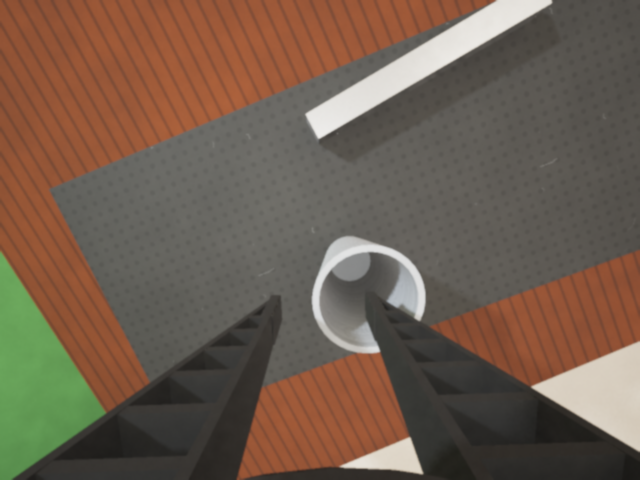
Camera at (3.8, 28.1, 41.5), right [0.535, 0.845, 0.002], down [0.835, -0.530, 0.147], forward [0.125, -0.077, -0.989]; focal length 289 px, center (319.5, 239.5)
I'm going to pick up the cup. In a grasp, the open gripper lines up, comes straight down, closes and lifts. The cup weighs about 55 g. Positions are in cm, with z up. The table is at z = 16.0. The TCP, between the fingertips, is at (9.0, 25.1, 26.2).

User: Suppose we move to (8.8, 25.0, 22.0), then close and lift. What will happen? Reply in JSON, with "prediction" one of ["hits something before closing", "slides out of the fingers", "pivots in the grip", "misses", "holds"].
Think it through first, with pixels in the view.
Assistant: Open fingertips: (286, 283) and (352, 280)
Their height above the table: 6.0 cm
Way in: clear.
The fingers overlap it by 4.3 cm from their tips.
Width at the pads: 0.7 cm
Once gripped, the pads press on it about 10° from head-on.
Weight: about 55 g
Center of mass: (356, 275), 2.7 cm horizontally from the middle of where it's gripped
The pads can hold that.
Answer: {"prediction": "holds"}
